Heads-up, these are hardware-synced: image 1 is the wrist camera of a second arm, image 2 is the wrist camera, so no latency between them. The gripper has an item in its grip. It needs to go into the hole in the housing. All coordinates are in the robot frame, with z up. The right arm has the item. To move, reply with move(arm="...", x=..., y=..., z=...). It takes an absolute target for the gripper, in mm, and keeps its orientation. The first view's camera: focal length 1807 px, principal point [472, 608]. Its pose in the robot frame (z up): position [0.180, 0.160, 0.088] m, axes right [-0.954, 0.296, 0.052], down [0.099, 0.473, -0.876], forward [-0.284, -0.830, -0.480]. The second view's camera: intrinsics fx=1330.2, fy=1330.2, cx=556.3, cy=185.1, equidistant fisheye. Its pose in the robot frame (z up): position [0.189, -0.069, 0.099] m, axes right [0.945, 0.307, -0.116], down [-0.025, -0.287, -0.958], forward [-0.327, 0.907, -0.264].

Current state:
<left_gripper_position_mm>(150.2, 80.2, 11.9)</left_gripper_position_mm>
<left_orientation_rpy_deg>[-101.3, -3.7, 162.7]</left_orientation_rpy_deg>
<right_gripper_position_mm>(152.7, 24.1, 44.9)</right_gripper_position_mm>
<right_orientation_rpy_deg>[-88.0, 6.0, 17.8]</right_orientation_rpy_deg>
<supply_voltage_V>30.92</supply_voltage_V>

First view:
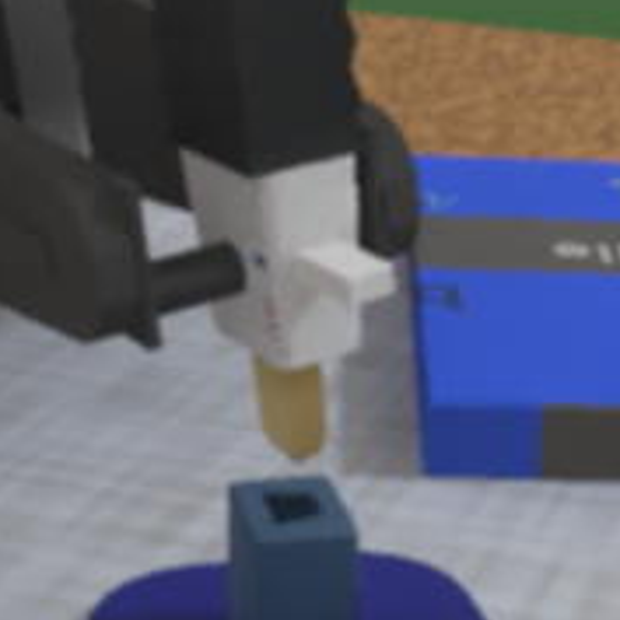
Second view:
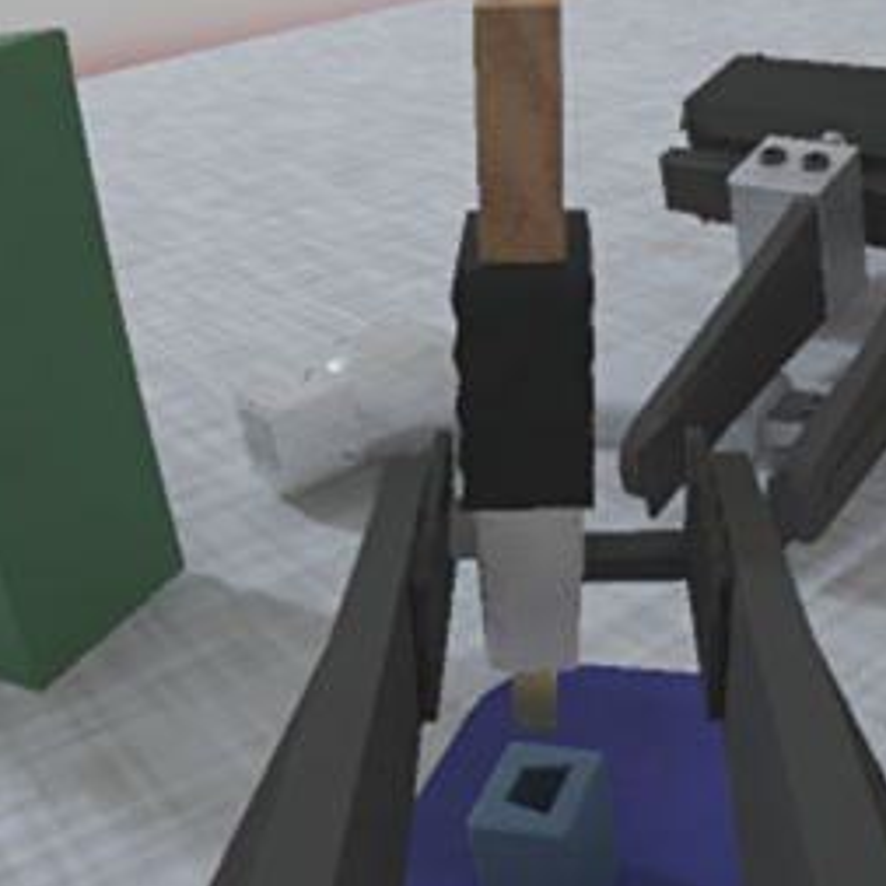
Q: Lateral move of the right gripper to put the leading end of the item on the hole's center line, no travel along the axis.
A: move(arm="right", x=152.8, y=21.7, z=44.9)
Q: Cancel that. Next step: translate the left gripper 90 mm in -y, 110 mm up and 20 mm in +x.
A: move(arm="left", x=170.2, y=-9.8, z=121.9)
